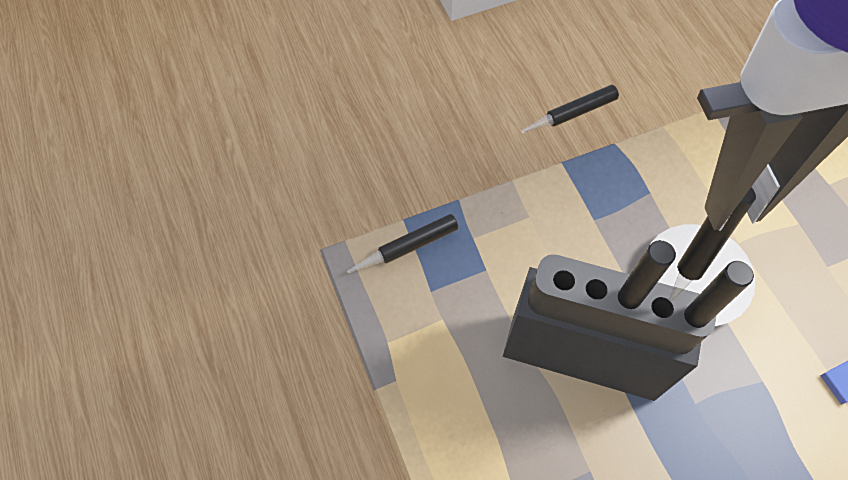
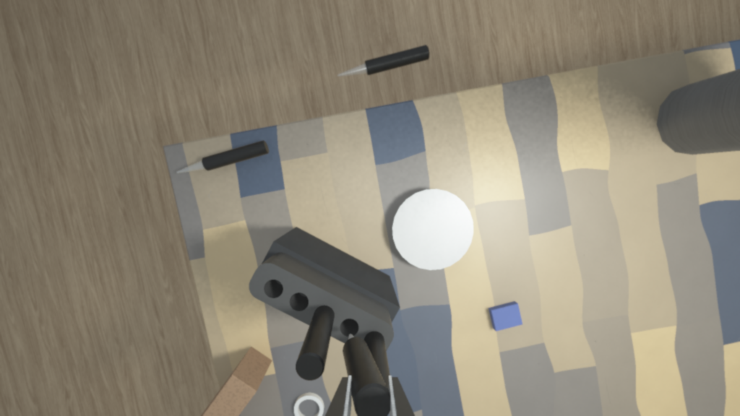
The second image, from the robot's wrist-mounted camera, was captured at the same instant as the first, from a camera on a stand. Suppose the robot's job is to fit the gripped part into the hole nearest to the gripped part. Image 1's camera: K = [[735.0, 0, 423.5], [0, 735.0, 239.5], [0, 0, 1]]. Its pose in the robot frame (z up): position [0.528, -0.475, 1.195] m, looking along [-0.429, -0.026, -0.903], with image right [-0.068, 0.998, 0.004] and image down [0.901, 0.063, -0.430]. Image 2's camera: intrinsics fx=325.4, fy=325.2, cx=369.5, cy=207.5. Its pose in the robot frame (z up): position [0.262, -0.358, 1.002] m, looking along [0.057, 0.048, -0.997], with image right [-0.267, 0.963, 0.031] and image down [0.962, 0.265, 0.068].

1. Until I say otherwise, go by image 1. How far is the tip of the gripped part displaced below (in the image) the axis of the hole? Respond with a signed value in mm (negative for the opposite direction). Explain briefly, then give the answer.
Tip at [670, 300], hole at [662, 307]
Gap along the axis ≈ 12.2 mm
Pushed straight in, it lands at [664, 307]
Its miss has a component of 0.3 px up in the image
Scale that way ≈ 1.56 px/mm
Offset = 0.3 / 1.56 = 0.2 mm
Answer: -0.2
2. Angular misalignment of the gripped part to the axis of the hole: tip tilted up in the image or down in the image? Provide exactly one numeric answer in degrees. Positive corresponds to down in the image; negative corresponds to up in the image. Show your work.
Tip at [670, 300]
50 mm back along its center line: [702, 250]
If it were straight, that would be at [699, 266]
The difference has a component of 17.4 px up in the image
At about 1.73 px/mm, that's 17.4 / 1.73 = 10.1 mm
Its rear end leans asin(10.1 / 50) = 12° that way, so its tip points down in the image
Answer: +12
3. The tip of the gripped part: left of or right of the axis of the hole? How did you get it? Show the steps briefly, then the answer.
Tip at [670, 300], hole at [662, 307]
Gap along the axis ≈ 12.2 mm
Pushed straight in, it lands at [664, 307]
Its miss has a component of 1.8 px right
Scale that way ≈ 1.64 px/mm
Offset = 1.8 / 1.64 = 1.1 mm
Answer: right
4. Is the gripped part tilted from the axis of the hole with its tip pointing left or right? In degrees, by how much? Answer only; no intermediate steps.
left, 5°
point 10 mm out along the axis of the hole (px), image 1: [667, 301]
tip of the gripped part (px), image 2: [350, 335]
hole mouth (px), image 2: [349, 327]
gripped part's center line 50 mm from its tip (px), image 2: [358, 360]
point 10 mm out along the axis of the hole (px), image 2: [348, 333]
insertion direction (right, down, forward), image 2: [-0.03, -0.07, 1.00]
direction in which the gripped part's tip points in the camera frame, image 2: [-0.15, 0.11, 0.98]
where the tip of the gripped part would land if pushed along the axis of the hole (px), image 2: [350, 327]
